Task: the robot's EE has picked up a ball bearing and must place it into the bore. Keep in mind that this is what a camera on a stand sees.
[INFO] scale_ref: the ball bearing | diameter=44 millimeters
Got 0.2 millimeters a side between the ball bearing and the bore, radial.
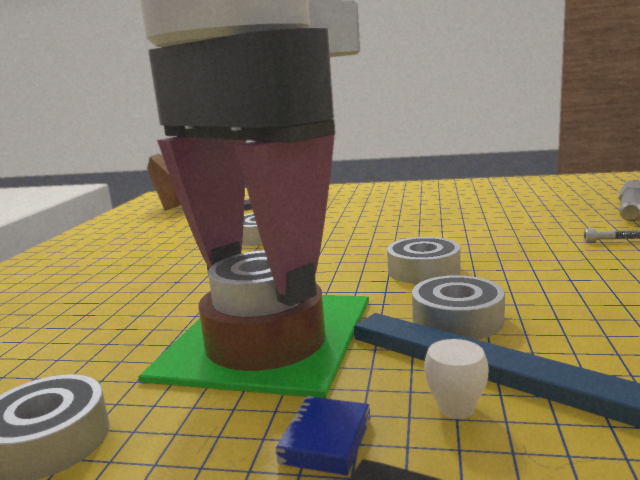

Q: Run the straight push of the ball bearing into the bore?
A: Yes. It's lined up and straight, so push it straight in.
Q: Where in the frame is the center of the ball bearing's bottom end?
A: [260, 296]
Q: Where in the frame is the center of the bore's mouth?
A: [260, 296]
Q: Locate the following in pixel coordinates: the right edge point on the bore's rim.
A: [307, 290]
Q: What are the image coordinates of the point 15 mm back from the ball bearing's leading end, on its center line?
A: [256, 266]
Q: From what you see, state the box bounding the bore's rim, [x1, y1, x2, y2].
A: [212, 279, 307, 317]
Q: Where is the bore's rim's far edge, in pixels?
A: [258, 280]
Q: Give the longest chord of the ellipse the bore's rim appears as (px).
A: 96 px
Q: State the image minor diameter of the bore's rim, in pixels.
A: 36 px
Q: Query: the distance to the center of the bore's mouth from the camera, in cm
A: 26.5 cm
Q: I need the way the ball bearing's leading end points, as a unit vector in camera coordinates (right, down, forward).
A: [0.08, 0.95, 0.29]
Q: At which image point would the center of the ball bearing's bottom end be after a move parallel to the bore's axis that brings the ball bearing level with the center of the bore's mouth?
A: [260, 296]
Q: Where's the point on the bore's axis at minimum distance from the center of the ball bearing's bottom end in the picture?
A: [260, 296]
